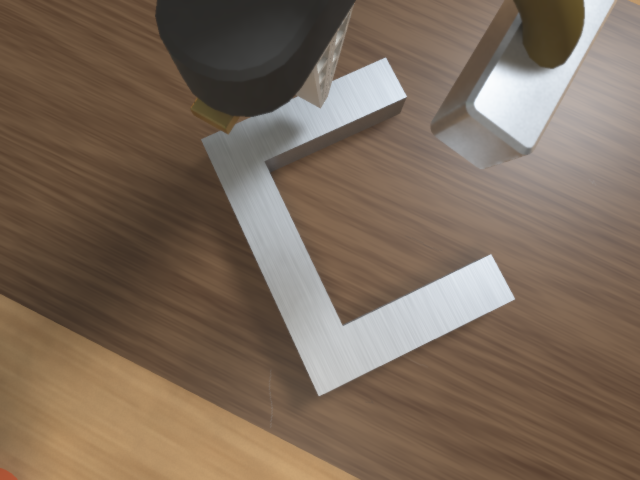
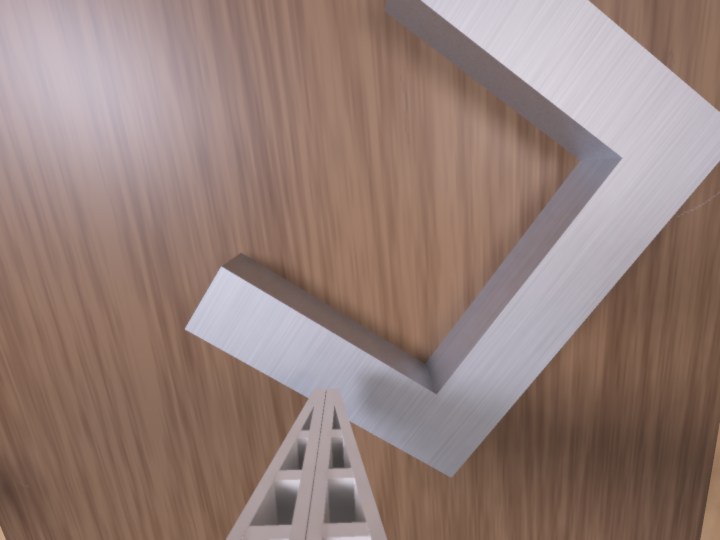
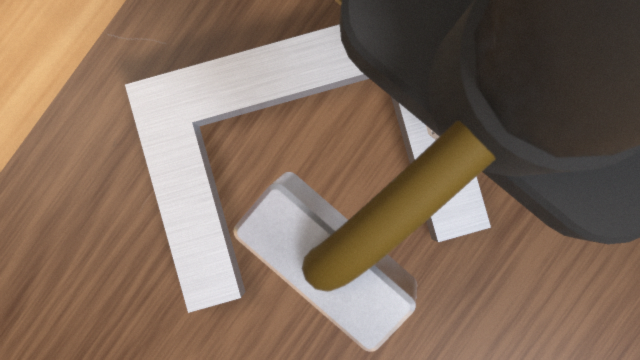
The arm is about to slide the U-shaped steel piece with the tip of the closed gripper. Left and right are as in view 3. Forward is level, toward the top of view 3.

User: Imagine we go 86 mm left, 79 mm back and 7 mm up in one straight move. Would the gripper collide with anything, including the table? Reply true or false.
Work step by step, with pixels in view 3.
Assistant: Path of the gripper's tip: [444, 126] to [259, 298]
Height above the table: 43 mm to 50 mm
Nothing is in the way.
Answer: false
